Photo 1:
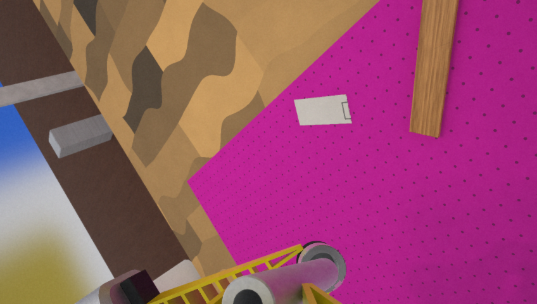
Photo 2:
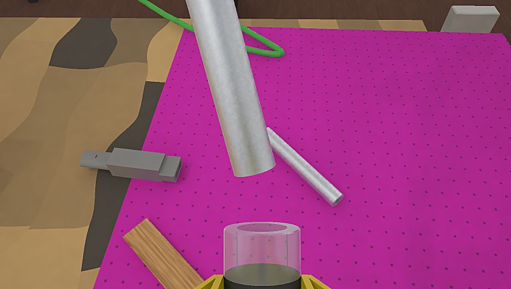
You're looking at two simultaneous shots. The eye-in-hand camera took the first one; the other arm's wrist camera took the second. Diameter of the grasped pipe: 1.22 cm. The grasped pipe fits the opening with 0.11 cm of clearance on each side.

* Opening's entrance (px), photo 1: (323, 268)
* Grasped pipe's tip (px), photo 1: (323, 272)
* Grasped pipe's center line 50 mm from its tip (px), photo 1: (293, 286)
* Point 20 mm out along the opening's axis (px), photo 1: (330, 276)
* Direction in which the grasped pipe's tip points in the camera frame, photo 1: [0.32, 0.22, 0.92]
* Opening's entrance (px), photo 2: (261, 227)
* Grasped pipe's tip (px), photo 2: (254, 169)
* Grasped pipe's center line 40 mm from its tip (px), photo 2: (217, 27)
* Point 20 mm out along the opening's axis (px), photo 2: (261, 156)
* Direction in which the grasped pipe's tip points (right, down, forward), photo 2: [0.25, 0.96, 0.16]
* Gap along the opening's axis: 1.64 cm
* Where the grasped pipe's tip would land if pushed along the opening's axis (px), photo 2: (255, 228)
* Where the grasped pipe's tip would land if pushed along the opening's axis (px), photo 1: (318, 267)
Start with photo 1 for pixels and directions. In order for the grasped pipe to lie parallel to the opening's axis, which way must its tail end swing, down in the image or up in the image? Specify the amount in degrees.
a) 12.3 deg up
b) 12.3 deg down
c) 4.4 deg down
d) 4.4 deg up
c
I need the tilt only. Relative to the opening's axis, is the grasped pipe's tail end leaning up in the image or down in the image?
Up
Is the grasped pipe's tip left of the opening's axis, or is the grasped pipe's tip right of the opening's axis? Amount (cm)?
Left, 0.22 cm
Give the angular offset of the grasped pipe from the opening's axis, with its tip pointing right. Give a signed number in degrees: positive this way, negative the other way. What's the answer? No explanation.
18.7
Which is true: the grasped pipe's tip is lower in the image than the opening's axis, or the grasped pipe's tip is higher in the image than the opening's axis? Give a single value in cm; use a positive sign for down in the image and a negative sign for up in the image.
-0.08
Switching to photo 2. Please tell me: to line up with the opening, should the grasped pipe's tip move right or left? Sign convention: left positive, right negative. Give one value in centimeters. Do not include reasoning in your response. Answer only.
-0.19
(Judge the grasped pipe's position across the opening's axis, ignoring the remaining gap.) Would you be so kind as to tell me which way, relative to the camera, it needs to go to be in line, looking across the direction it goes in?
Away from the camera
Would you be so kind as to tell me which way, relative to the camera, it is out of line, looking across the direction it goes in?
Toward the camera
